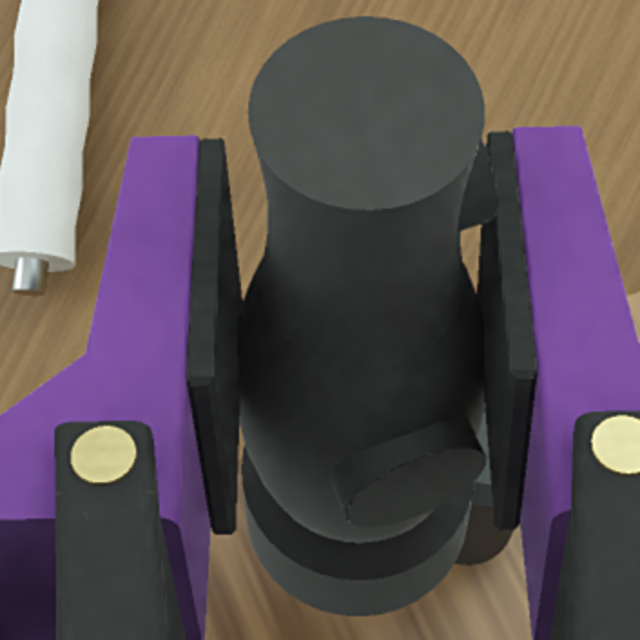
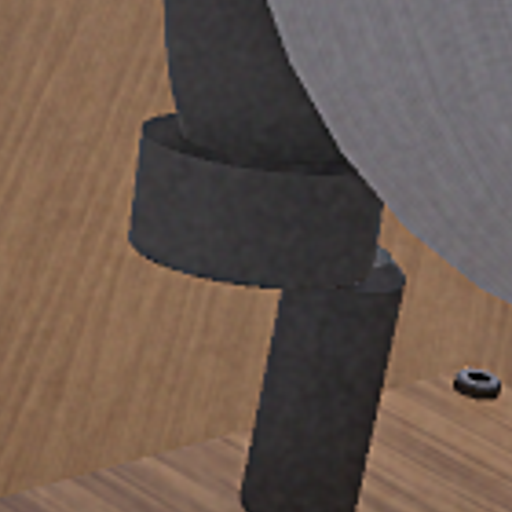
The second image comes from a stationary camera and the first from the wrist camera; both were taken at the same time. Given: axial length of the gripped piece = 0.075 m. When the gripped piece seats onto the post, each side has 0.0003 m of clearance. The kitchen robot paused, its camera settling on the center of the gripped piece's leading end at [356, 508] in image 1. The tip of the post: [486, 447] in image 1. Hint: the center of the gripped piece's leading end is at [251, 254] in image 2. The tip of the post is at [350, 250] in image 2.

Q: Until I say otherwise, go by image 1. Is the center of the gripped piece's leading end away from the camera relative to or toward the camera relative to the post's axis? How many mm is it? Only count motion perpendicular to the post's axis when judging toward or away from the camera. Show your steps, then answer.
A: Image 1: leading end at [356, 508], post at [486, 447]
Image 2: leading end at [251, 254], post at [350, 250]
Let g be the gap along the axis, d the offset away from image 1's camera, and s the offset to the right in image 1
s ≈ -12.8 mm
In image 1 it looks -10.7 mm out along the axis: 0.31 g + 0.95 d + 0.1 s = -10.7
In image 2 it looks -2.3 mm out along the axis: 0.94 g + 0.34 d + 0.09 s = -2.3
Solving: g = 2.7 mm, d = -10.8 mm
Final answer: Toward, 10.8 mm
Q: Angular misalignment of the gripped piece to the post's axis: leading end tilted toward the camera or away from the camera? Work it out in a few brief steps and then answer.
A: If it were straight, the gripped piece would be seen about 15° from end-on
It's seen about 22° from end-on
Its back end leans 22 - 15 = 7° away from the camera, so its leading end points toward the camera
Final answer: Toward
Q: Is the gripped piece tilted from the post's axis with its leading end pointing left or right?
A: Right
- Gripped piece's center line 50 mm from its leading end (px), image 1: [362, 283]
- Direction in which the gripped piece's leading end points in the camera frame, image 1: [0.02, 0.56, 0.83]
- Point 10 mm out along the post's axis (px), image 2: [369, 160]
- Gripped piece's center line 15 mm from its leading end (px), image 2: [271, 105]
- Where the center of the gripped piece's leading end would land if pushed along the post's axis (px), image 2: [246, 279]
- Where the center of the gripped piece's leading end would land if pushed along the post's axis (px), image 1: [356, 515]
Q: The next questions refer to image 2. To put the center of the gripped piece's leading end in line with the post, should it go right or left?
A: Right
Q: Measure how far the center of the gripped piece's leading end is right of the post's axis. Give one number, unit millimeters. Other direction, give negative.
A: -9.7
